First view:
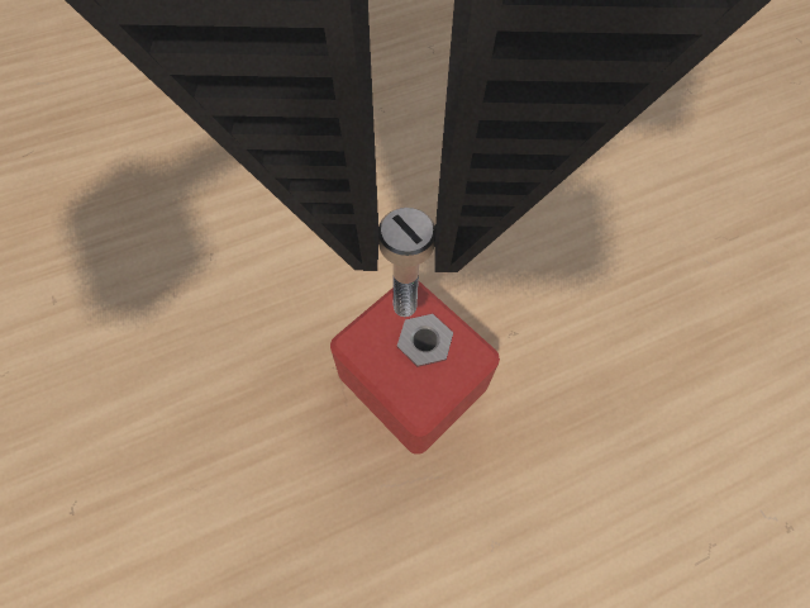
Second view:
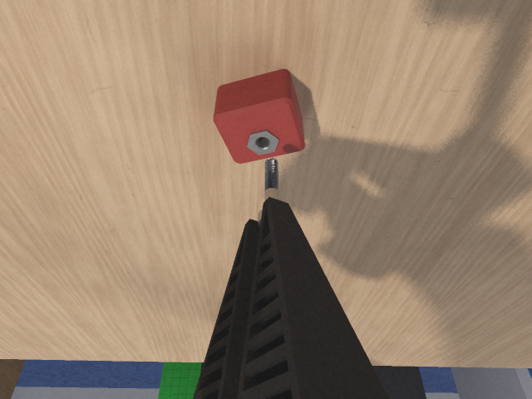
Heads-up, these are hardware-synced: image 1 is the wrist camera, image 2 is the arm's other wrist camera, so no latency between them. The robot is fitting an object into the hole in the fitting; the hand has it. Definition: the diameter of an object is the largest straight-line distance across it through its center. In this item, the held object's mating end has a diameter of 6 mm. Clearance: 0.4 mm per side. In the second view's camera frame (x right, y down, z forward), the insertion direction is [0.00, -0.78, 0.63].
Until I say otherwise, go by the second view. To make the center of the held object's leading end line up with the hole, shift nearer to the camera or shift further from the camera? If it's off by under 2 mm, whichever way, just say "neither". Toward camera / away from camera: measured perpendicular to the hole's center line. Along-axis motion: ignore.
Further
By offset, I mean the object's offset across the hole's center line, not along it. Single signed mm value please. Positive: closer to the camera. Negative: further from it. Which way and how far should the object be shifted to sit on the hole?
-4.4
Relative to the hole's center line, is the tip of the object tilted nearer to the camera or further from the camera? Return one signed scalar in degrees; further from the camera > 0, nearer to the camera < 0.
0
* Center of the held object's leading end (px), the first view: (404, 306)
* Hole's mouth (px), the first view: (425, 339)
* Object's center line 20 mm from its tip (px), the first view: (406, 266)
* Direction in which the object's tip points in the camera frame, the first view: [-0.01, 0.45, 0.89]
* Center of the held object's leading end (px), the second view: (271, 162)
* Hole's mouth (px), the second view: (262, 143)
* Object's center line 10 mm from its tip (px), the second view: (271, 179)
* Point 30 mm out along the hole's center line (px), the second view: (262, 190)
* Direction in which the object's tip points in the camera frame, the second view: [0.00, -0.78, 0.62]
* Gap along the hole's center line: 17.1 mm
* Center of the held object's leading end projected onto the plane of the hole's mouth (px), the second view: (271, 136)
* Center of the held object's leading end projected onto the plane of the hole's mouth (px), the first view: (404, 334)
